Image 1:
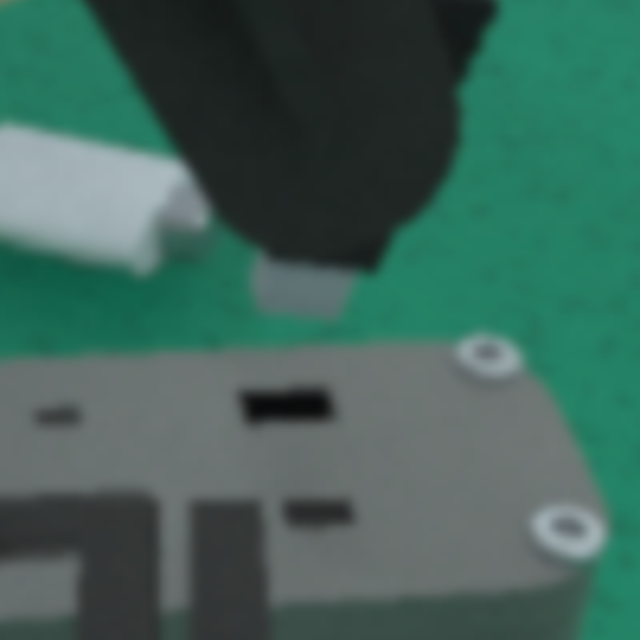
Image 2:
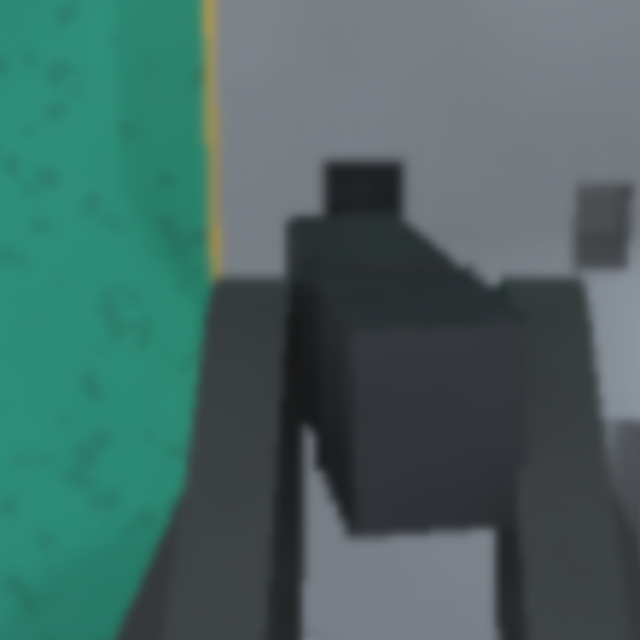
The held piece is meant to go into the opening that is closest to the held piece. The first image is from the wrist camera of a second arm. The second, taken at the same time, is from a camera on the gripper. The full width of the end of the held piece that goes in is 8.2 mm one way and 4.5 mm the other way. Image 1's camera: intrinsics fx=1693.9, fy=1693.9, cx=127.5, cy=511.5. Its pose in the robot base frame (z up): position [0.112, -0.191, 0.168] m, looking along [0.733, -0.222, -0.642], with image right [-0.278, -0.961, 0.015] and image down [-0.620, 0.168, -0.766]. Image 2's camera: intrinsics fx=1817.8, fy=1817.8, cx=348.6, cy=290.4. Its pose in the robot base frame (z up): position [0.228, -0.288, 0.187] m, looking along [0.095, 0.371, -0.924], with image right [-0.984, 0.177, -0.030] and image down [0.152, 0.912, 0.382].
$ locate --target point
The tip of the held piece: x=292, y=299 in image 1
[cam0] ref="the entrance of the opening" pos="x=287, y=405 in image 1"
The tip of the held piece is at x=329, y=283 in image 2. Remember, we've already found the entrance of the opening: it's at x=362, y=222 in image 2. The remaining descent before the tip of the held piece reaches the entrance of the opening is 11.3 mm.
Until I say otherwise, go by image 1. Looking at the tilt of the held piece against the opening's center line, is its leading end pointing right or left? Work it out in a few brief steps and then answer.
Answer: Leading end at x=292, y=299
10 mm back along its center line: x=325, y=221
If it were straight, that would be at x=300, y=208
The difference has a component of 25.7 px right
At about 10.84 px/mm, that's 25.7 / 10.84 = 2.4 mm
Its back end leans asin(2.4 / 10) = 14° that way, so its leading end points left
Final answer: Left

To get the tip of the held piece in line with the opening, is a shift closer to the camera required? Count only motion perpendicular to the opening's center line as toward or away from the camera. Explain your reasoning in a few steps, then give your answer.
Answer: Image 1: leading end at x=292, y=299, opening at x=287, y=405
Image 2: leading end at x=329, y=283, opening at x=362, y=222
Let g be the gap along the axis, d the offset away from image 1's camera, and s the offset to the right in image 1
s ≈ -0.4 mm
In image 1 it looks 10.2 mm out along the axis: 0.81 g + 0.59 d = 10.2
In image 2 it looks -1.9 mm across the axis (right is positive): -0.99 d + 0.17 s = -1.9
Solving: g = 11.2 mm, d = 1.9 mm
Final answer: Yes
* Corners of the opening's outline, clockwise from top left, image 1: x=237, y=391, x=327, y=386, x=338, y=420, x=245, y=424
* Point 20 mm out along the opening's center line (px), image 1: x=303, y=231
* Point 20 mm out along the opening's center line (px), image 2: x=355, y=338
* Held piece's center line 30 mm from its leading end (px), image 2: x=413, y=393
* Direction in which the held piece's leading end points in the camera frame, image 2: [-0.15, -0.18, 0.97]
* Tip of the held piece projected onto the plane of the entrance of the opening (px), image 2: x=335, y=222
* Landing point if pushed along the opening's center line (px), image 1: x=284, y=394

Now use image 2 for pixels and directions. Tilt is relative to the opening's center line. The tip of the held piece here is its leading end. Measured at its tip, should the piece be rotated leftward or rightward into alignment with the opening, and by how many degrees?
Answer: Rightward, 9°

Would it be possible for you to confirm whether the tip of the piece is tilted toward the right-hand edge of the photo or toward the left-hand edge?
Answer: It is tilted toward the left-hand edge.

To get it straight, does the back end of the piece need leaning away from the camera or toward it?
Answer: Away from the camera
